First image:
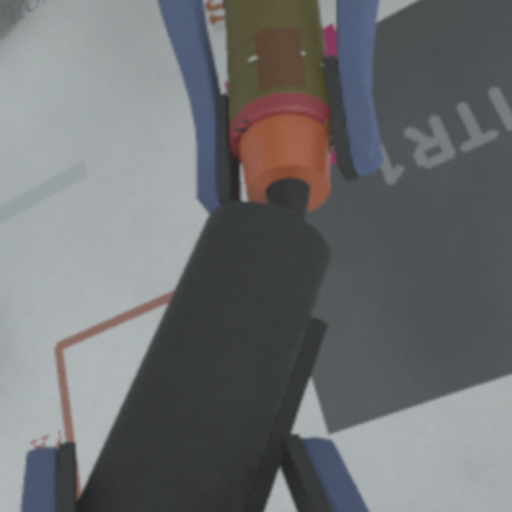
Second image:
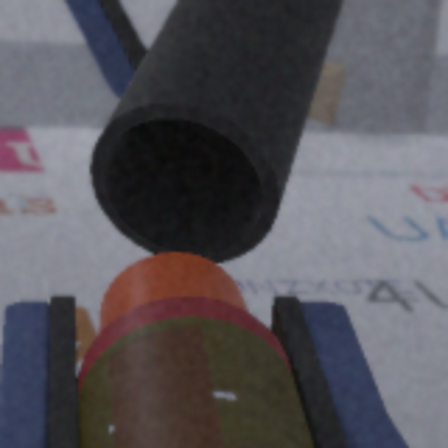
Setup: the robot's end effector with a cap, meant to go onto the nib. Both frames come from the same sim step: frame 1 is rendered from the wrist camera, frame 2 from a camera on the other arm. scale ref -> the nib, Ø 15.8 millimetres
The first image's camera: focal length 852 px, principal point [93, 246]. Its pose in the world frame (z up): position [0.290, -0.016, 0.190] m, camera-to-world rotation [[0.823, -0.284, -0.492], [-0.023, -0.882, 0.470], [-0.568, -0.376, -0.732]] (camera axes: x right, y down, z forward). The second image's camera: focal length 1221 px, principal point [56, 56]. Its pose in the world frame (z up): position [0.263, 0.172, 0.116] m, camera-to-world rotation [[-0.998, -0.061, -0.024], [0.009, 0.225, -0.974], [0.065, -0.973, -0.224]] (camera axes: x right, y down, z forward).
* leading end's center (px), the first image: [267, 242]
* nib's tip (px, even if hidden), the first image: [290, 225]
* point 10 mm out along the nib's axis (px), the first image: [295, 274]
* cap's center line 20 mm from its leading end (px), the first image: [225, 346]
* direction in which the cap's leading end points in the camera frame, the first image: [0.41, -0.77, 0.49]
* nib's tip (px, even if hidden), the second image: [166, 276]
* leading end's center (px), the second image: [181, 188]
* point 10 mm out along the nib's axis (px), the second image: [158, 228]
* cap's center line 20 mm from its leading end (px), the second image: [222, 94]
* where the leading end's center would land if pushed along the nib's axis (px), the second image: [188, 220]
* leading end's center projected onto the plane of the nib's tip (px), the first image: [264, 207]

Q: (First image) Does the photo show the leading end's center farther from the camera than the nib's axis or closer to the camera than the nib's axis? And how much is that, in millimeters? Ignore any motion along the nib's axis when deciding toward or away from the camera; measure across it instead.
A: 6 mm closer

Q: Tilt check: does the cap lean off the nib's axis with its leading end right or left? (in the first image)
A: right

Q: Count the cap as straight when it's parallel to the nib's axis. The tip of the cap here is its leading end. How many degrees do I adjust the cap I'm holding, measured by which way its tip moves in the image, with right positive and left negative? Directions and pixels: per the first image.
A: -20.9°

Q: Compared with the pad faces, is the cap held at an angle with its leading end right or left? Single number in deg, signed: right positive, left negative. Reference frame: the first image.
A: 26.1
